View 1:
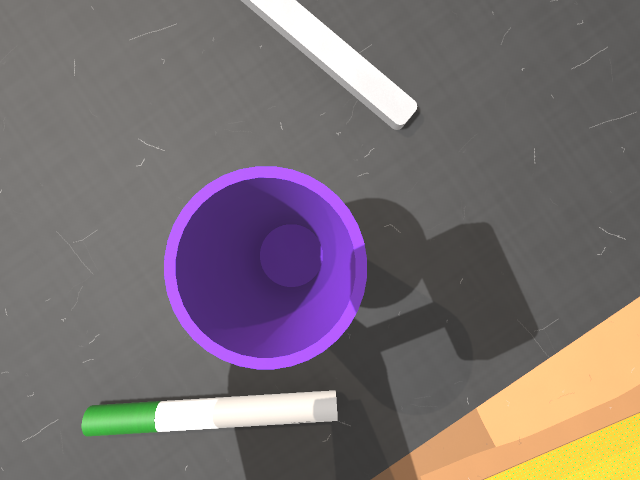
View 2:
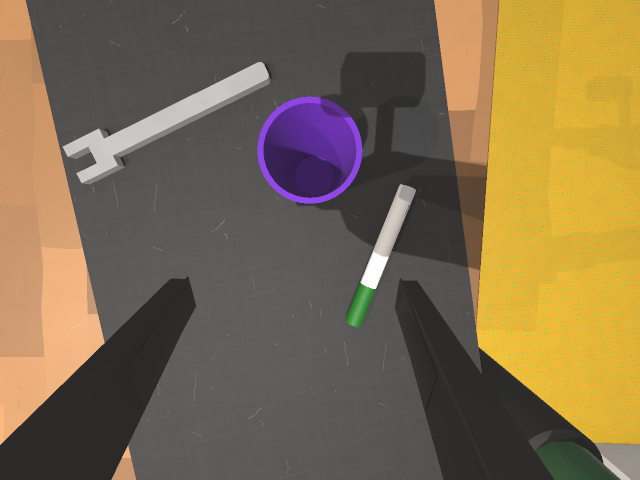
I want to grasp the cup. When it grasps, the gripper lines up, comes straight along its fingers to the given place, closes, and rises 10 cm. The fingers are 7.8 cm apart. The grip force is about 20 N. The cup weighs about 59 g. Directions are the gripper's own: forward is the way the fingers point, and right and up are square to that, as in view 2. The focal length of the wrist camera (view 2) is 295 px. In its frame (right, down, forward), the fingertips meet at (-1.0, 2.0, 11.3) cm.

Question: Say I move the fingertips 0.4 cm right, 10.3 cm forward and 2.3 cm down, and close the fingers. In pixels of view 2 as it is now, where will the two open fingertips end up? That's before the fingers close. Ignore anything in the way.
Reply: (259, 225) and (367, 225)

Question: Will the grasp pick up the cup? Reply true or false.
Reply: false
